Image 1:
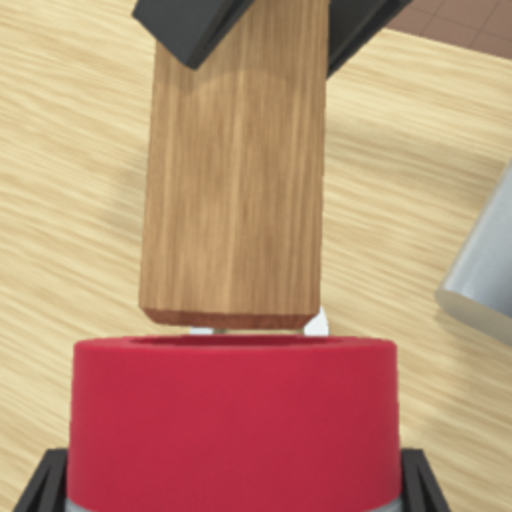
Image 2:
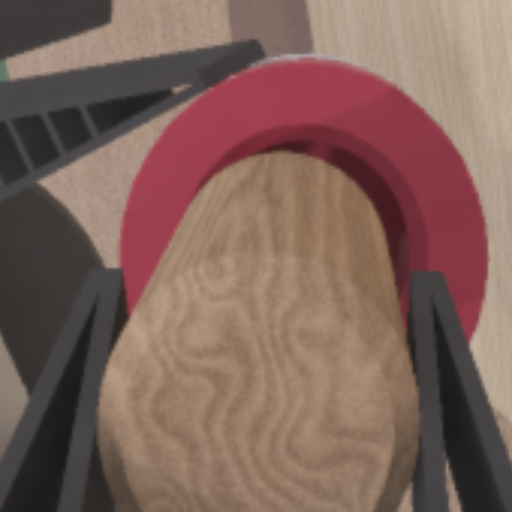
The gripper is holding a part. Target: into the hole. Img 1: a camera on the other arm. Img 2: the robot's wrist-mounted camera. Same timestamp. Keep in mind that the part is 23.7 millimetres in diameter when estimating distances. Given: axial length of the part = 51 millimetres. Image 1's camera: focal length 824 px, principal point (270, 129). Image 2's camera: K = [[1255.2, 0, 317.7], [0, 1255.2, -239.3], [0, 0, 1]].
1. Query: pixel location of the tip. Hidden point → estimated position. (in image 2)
(281, 259)
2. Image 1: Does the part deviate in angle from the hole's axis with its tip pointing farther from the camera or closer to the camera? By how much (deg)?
Farther, 1.5 deg
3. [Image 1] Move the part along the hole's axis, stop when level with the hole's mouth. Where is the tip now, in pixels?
(228, 341)
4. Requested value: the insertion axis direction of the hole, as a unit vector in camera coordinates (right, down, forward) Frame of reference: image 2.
[0.00, 0.20, 0.98]
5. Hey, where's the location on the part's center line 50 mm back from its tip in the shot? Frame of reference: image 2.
(257, 426)
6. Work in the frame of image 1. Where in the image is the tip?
(228, 324)
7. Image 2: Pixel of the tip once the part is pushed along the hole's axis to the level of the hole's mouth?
(282, 255)
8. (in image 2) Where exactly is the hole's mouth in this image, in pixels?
(303, 253)
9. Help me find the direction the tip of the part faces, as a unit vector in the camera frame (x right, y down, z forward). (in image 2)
[0.01, 0.15, 0.99]
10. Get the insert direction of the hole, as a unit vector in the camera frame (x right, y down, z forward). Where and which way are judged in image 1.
[0.00, 0.98, -0.20]
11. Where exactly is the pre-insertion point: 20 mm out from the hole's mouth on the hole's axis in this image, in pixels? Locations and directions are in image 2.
(300, 292)
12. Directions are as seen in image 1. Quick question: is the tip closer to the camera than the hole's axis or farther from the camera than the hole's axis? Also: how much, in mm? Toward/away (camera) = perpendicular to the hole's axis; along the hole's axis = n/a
Closer, 2.2 mm
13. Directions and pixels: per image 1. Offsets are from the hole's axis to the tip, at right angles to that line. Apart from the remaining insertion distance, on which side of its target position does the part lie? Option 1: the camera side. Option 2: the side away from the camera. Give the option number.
1
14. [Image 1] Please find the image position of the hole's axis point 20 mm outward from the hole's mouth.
(237, 190)
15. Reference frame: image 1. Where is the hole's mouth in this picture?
(236, 340)
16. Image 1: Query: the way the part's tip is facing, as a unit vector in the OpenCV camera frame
[-0.04, 0.98, -0.18]
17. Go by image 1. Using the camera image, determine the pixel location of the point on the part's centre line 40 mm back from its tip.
(242, 29)
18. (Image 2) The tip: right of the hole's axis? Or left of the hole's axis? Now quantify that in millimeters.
Left, 2.4 mm
